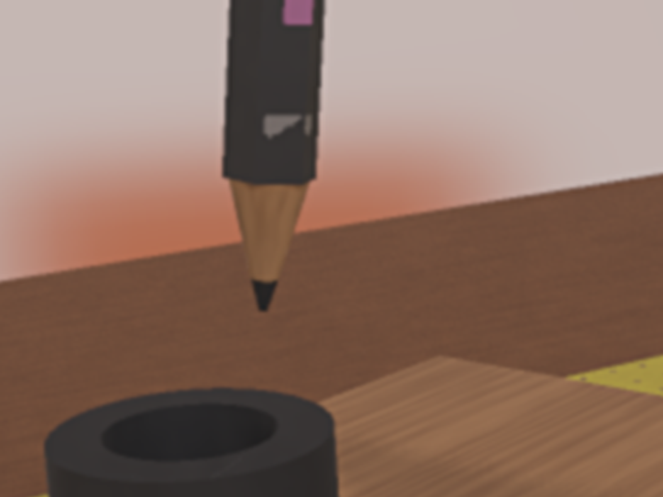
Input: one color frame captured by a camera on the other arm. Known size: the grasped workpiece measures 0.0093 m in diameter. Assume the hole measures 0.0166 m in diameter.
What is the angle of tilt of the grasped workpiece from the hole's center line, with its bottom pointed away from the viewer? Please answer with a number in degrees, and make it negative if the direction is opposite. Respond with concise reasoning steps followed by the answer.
If it were straight, the grasped workpiece would be seen about 76° from end-on
It's seen about 77° from end-on
Its rear end leans 77 - 76 = 1° away from the viewer, so its bottom points toward the viewer
Answer: -1
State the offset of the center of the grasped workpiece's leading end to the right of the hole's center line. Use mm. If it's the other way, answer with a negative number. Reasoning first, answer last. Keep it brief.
Bottom at [263, 310], hole at [189, 430]
Gap along the axis ≈ 8.8 mm
Pushed straight in, it lands at [269, 397]
Its miss has a component of 81.7 px to the right
Scale that way ≈ 10.48 px/mm
Offset = 81.7 / 10.48 = 7.8 mm
Answer: 7.8
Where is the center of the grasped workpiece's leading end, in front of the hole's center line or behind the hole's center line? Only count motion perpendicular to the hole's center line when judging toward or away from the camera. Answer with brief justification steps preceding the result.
Bottom at [263, 310], hole at [189, 430]
Gap along the axis ≈ 8.8 mm
Pushed straight in, it lands at [269, 397]
Its miss has a component of 27.3 px away from the viewer
Scale that way ≈ 3.18 px/mm
Offset = 27.3 / 3.18 = 8.6 mm
Answer: behind
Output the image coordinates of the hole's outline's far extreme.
[189, 404]
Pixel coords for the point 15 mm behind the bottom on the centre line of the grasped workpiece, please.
[270, 158]
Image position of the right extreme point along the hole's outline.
[278, 424]
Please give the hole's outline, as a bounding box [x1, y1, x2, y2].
[100, 403, 278, 461]
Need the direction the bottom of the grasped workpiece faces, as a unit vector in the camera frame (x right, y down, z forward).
[-0.04, 0.99, 0.15]
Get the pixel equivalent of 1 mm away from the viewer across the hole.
3.4
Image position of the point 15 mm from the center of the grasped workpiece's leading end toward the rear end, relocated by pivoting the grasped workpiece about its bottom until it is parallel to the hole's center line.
[252, 158]
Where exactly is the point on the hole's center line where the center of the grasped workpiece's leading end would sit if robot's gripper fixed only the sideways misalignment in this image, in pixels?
[182, 339]
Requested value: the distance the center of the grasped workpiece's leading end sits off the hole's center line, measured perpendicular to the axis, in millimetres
11.6
